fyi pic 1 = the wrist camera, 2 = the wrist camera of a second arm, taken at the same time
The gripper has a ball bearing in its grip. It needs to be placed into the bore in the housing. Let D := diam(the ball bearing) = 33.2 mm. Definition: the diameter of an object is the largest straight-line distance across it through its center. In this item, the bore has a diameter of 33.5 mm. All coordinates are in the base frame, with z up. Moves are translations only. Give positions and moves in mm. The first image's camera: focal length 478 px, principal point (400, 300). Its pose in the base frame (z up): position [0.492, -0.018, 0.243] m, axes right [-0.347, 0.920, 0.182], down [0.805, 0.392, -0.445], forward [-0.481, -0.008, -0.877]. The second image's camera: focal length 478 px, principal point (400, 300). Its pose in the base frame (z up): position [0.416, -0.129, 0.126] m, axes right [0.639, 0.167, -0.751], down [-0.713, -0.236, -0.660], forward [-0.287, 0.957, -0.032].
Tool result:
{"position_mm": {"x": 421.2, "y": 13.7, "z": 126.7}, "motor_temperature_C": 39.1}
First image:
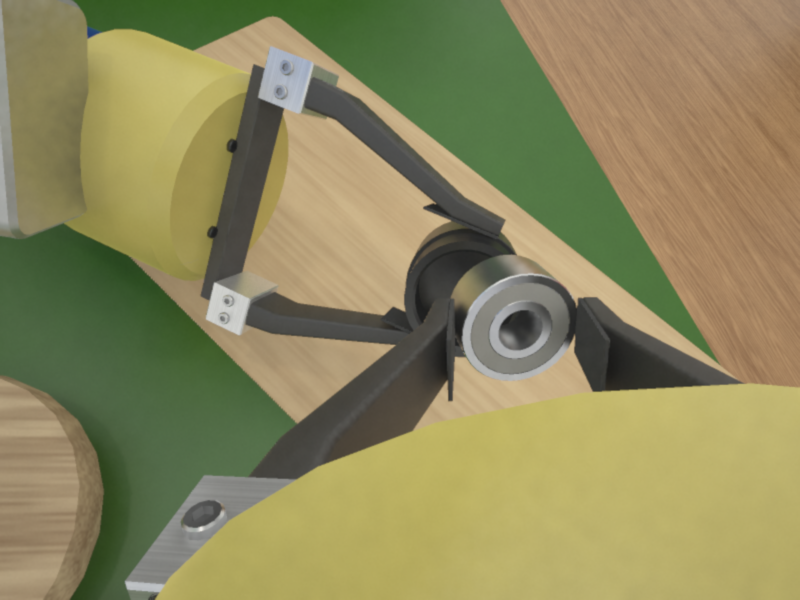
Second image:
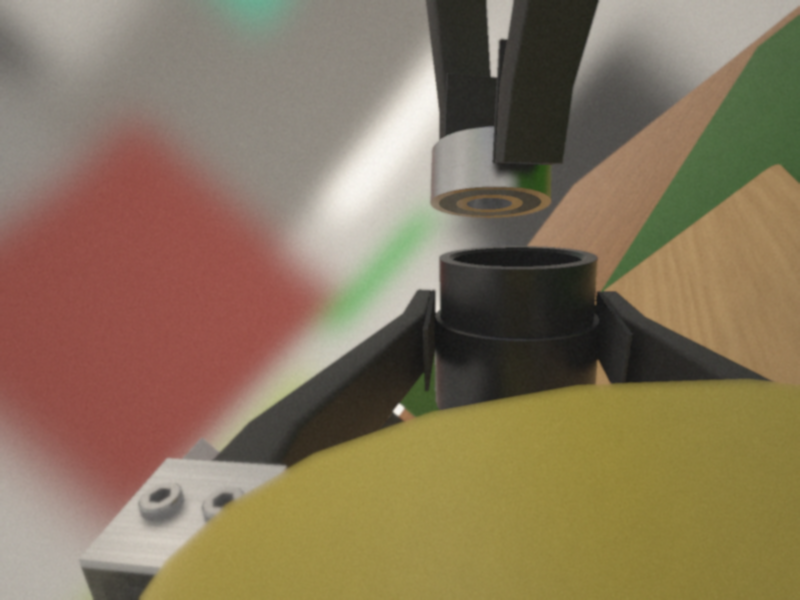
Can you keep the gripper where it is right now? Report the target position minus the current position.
{"x": 0.0, "y": 0.0, "z": 0.0}

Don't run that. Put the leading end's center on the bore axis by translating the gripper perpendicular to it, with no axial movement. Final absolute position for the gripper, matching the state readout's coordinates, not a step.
{"x": 425.8, "y": 4.4, "z": 121.6}
